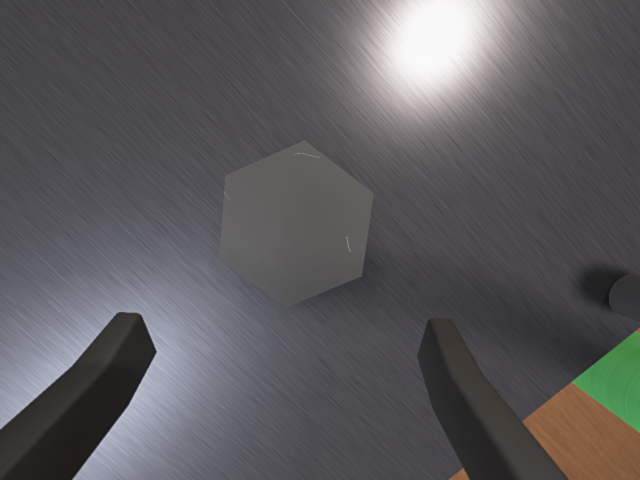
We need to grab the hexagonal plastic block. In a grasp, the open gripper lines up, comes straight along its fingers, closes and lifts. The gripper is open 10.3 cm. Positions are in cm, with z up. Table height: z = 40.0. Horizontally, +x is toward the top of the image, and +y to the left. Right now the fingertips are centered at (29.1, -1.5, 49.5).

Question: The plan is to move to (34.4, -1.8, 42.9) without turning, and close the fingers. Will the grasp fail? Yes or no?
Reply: No

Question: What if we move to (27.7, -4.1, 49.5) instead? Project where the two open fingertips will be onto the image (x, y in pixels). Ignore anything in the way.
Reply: (222, 368) and (489, 372)

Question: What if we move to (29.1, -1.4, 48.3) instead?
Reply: (162, 322) and (410, 326)

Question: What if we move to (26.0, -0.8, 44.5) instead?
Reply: (190, 347) and (377, 350)

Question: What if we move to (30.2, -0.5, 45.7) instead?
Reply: (169, 278) and (378, 282)

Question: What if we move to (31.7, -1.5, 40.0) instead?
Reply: (223, 234) and (377, 237)

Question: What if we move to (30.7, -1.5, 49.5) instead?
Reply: (146, 292) and (423, 297)

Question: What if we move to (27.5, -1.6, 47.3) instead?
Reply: (181, 344) and (407, 348)

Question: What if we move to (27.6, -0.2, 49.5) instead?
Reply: (121, 370) and (388, 375)
